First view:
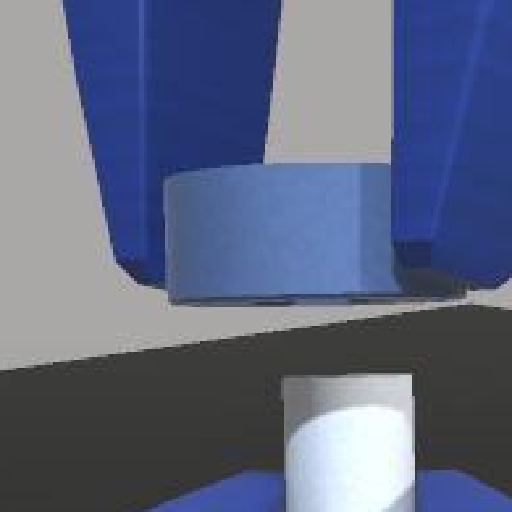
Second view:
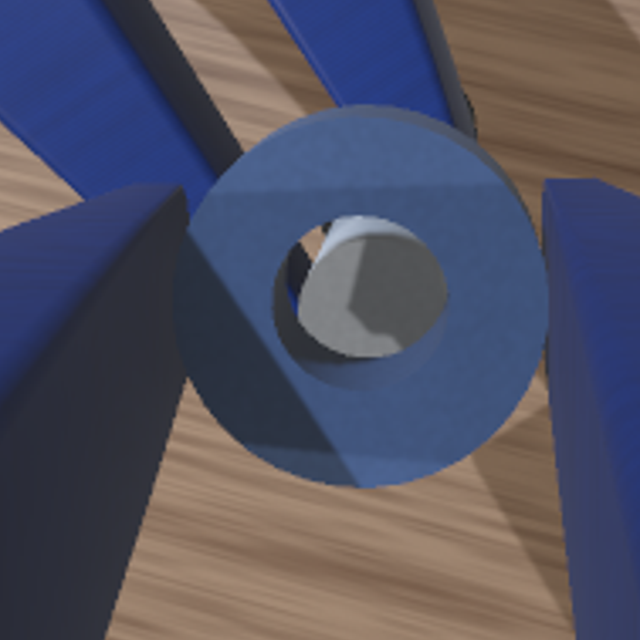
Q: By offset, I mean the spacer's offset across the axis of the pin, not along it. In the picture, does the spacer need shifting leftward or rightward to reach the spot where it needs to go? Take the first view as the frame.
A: It needs shifting rightward.
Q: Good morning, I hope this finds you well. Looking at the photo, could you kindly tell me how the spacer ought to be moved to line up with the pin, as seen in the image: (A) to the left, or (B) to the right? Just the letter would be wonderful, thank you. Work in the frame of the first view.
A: B
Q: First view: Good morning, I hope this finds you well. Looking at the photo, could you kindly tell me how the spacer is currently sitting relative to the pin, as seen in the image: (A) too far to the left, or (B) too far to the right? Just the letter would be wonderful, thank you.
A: A
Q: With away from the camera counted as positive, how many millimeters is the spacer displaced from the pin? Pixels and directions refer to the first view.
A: -3.0 mm
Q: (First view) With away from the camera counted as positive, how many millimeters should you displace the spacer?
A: 3.0 mm
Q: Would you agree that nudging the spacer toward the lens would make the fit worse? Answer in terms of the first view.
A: Yes
